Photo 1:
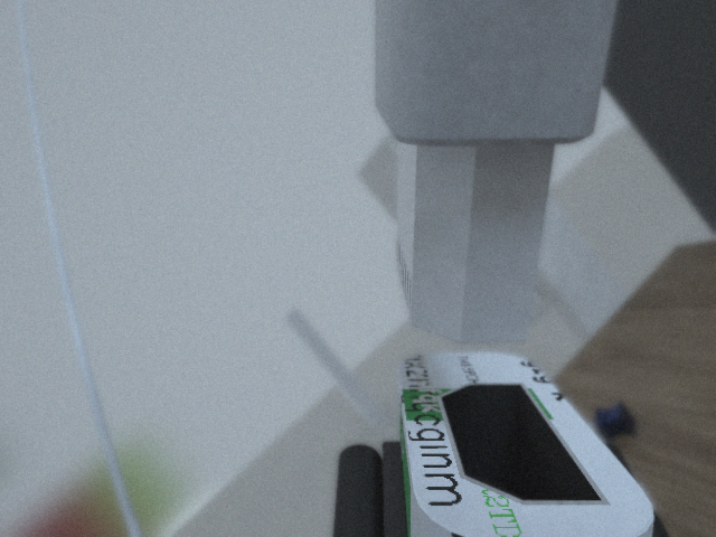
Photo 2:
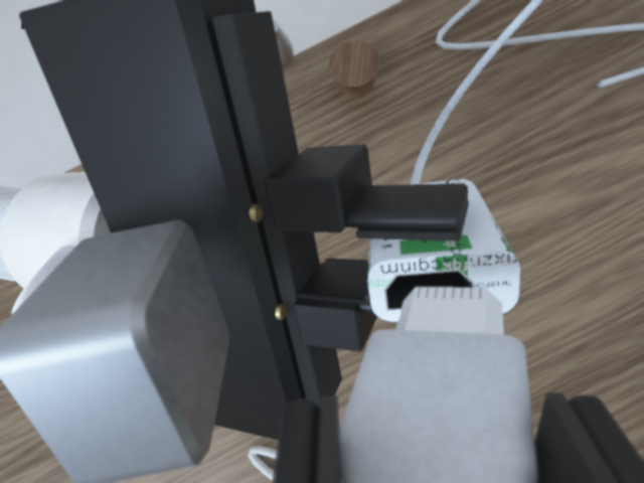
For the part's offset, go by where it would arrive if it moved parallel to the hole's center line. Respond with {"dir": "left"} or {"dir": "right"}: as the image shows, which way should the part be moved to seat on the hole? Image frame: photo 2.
{"dir": "left"}
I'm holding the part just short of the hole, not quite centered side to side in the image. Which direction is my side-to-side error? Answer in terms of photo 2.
Rightward.
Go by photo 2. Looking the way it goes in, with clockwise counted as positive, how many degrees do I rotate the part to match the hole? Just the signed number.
+3
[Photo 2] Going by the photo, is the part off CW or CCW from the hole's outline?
It's off 3° CCW.
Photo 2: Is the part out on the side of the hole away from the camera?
No
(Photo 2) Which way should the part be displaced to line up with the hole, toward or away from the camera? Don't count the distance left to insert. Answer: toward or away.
away
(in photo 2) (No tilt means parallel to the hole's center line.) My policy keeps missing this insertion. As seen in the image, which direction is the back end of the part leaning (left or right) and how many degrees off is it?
Left, 12 degrees
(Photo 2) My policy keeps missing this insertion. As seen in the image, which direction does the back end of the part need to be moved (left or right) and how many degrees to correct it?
Right, 12 degrees
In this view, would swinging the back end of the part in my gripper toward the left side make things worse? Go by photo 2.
Yes
